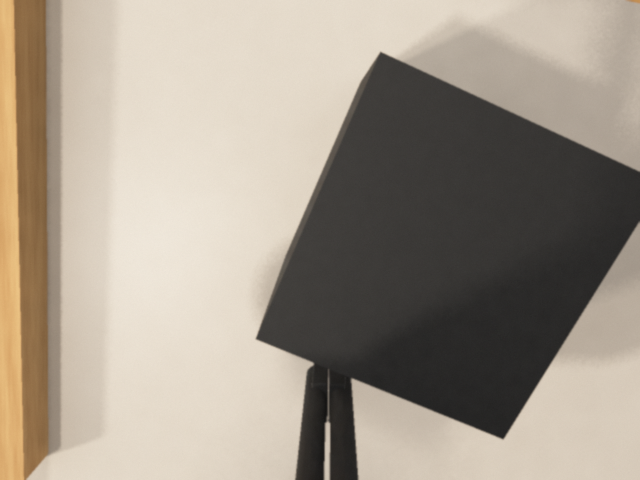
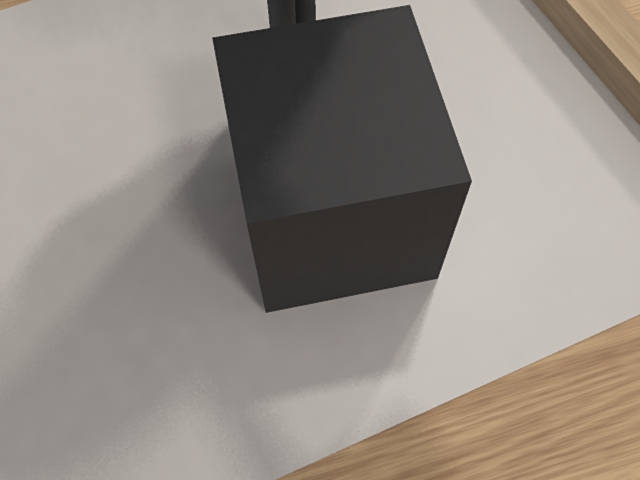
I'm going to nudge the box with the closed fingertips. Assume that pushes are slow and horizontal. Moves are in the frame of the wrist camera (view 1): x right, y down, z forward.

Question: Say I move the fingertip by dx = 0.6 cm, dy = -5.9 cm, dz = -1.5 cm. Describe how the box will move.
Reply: It slides, and turns clockwise by about 20° (seen from above).

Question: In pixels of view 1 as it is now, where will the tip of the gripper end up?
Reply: (345, 226)
